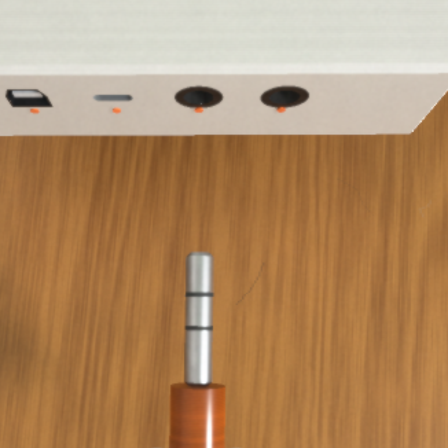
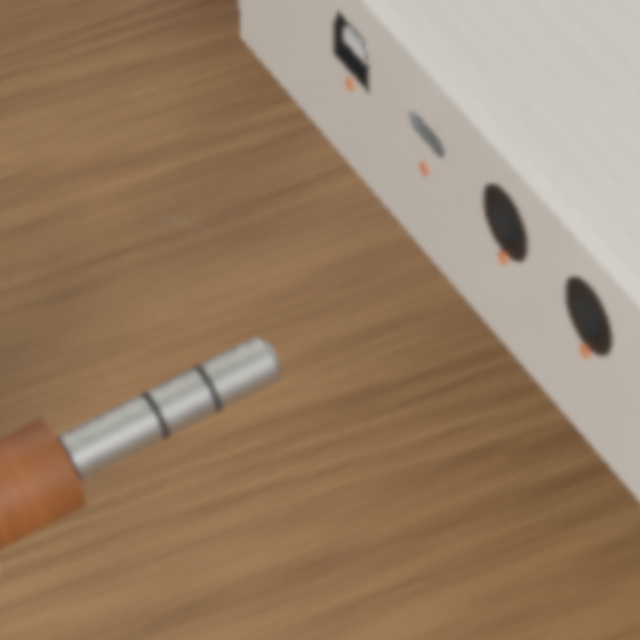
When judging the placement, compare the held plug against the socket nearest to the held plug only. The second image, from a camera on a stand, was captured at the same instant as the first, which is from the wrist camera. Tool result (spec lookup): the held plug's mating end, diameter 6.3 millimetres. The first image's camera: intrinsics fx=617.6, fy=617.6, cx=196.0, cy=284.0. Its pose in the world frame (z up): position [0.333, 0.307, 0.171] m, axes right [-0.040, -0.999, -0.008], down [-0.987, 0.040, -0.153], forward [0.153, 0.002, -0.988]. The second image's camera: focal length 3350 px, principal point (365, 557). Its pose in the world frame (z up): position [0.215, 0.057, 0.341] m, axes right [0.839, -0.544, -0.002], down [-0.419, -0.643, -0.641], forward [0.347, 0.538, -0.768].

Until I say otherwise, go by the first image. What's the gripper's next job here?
Tilt the held plug's tail end 6.7° nearer to the camera, pivoting on its tip. Move the held plug 5.9 mm nearer to the camera. Then guide it straight in.
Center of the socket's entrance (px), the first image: (198, 97)
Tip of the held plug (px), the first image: (199, 252)
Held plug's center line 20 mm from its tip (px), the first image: (198, 341)
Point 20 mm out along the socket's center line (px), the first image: (198, 182)
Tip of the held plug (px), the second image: (272, 356)
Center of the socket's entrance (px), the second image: (505, 222)
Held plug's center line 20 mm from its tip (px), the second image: (132, 426)
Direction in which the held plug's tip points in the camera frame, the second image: [0.86, -0.45, 0.22]
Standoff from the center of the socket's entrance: 34.5 mm
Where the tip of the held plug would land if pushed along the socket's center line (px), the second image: (504, 256)
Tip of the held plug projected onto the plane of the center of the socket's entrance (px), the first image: (199, 108)
